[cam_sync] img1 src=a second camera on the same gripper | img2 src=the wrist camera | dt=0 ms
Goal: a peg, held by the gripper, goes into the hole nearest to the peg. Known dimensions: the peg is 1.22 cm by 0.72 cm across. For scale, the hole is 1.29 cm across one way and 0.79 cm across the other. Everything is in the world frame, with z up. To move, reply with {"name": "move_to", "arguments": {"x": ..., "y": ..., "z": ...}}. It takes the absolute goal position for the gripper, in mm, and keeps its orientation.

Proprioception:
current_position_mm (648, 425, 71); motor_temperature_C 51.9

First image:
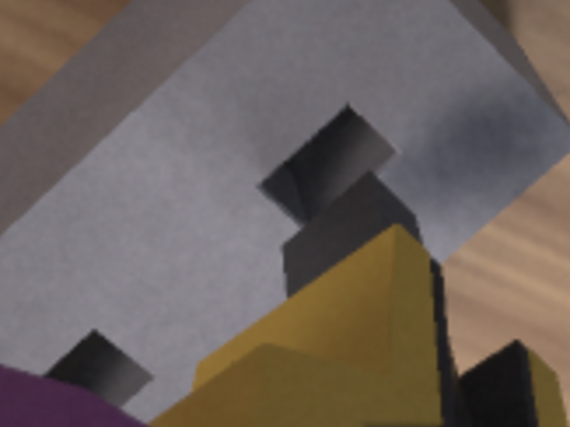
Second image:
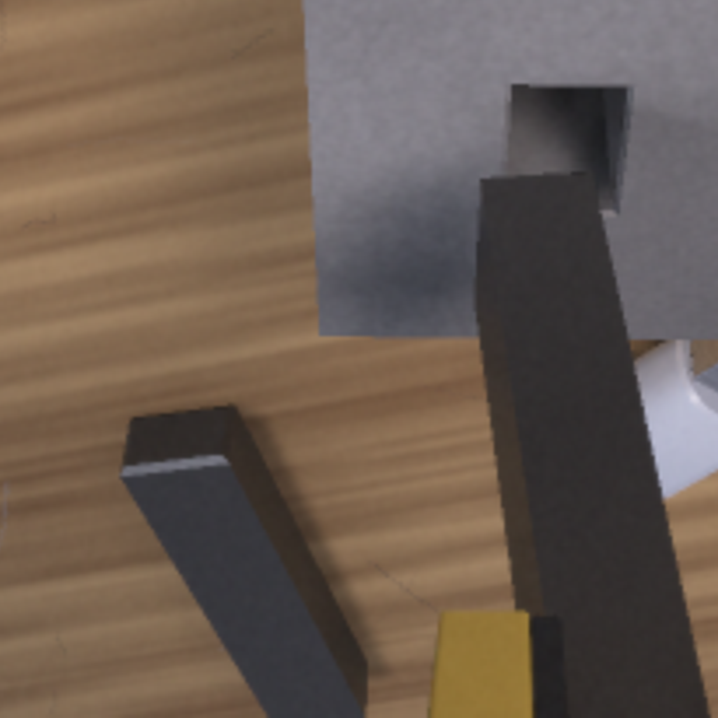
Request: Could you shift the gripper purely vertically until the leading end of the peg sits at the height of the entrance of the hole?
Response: {"name": "move_to", "arguments": {"x": 648, "y": 425, "z": 63}}

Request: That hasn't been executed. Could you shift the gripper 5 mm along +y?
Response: {"name": "move_to", "arguments": {"x": 648, "y": 430, "z": 71}}
